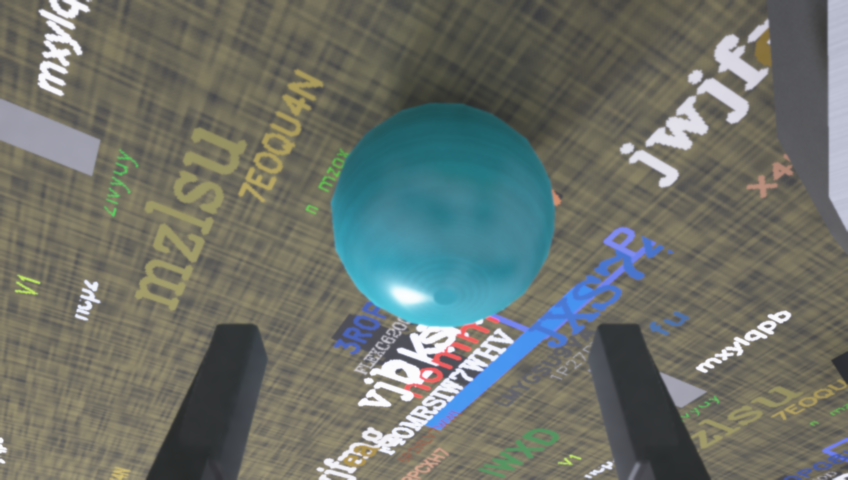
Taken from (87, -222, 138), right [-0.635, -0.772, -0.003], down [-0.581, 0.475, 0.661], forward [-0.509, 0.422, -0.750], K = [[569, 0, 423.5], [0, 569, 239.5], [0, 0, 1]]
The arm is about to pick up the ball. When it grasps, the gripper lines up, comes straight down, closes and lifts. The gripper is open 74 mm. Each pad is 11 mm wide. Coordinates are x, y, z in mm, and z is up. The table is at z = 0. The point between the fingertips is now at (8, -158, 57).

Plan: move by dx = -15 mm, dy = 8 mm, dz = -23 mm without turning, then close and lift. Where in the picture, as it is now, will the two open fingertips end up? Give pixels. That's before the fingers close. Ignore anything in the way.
(305, 312) and (574, 311)

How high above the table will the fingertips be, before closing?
34 mm

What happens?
It slips out as the fingers close.

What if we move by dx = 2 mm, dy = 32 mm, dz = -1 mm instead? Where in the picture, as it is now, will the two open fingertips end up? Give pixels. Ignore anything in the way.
(173, 387) and (471, 387)

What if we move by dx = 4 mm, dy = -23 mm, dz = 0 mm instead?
(323, 289) and (683, 288)

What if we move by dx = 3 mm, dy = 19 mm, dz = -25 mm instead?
(227, 291) and (501, 290)

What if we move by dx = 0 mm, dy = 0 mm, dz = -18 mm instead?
(279, 283) and (575, 283)

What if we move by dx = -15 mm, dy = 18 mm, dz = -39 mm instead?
(293, 287) and (536, 287)

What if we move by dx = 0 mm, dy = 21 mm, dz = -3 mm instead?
(211, 365) and (511, 364)

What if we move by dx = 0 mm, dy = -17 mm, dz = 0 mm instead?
(314, 311) and (660, 311)

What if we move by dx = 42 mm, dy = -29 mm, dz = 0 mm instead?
(179, 149) and (623, 148)
